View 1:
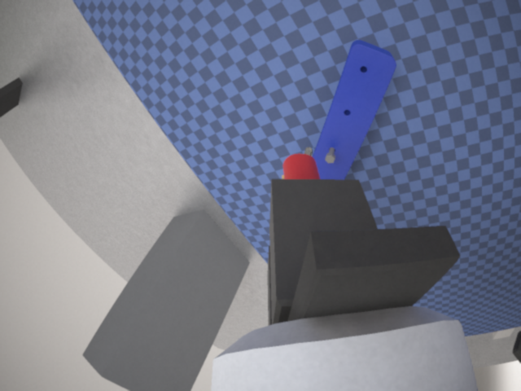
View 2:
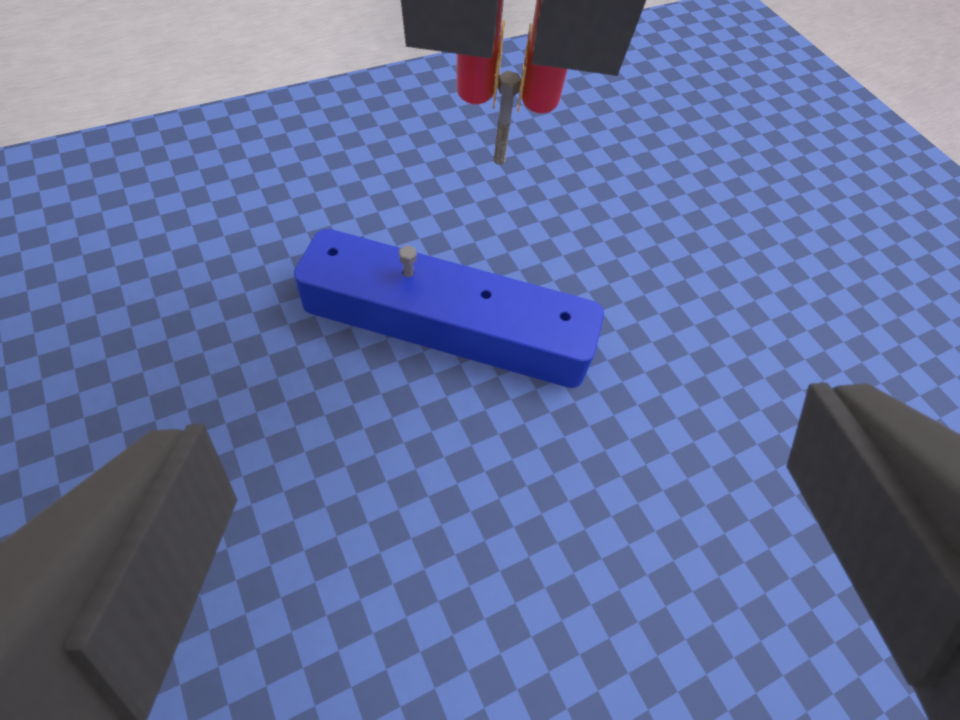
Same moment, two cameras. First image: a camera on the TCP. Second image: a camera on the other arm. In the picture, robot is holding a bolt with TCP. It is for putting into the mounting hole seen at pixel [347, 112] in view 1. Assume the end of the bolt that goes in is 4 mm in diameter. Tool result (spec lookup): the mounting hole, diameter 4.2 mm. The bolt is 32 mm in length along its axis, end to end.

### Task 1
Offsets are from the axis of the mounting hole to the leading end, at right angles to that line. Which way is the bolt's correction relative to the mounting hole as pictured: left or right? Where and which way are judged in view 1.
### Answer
Right
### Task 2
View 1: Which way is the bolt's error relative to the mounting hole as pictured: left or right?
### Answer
Left
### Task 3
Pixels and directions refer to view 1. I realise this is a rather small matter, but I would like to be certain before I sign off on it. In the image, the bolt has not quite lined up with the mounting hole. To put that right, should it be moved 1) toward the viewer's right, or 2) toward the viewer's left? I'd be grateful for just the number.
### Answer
1
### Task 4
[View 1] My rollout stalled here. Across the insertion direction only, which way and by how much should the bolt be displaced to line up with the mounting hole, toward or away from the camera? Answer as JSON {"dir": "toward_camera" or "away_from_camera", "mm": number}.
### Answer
{"dir": "toward_camera", "mm": 2.8}
